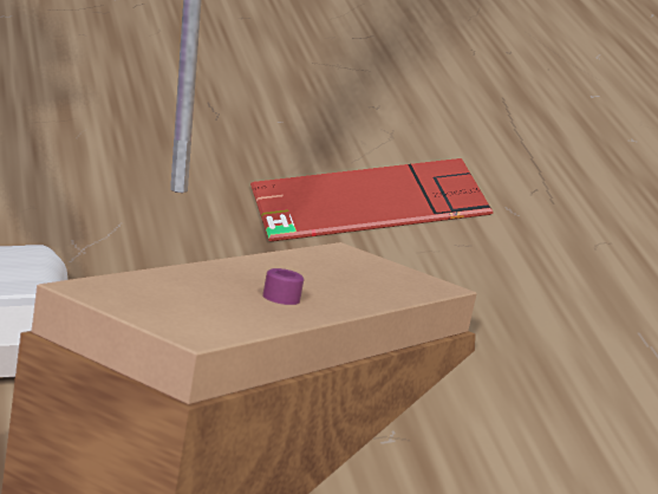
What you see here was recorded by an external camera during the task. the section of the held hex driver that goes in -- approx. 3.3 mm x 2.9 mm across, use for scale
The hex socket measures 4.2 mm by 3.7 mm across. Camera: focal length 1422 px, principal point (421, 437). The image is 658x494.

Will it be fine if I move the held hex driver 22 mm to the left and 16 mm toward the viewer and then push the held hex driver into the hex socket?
No. That move goes the wrong way. Swing the held hex driver's back end 5° to the right and 3° toward the viewer, pivoting on its tip. Twist it 19° anticlockwise, as seen from its back end. Shift the held hex driver 22 mm to the right and 16 mm toward the viewer. Then push it straight in.
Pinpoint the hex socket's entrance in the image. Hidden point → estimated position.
(285, 273)
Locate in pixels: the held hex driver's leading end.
(179, 191)
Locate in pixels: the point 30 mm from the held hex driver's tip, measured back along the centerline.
(190, 32)
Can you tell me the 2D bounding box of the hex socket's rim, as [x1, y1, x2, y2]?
[275, 270, 295, 276]
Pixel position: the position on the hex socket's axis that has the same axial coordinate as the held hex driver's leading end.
(293, 232)
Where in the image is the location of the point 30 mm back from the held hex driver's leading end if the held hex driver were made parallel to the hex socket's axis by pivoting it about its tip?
(202, 35)
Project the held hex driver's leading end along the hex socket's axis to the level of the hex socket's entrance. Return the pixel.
(172, 231)
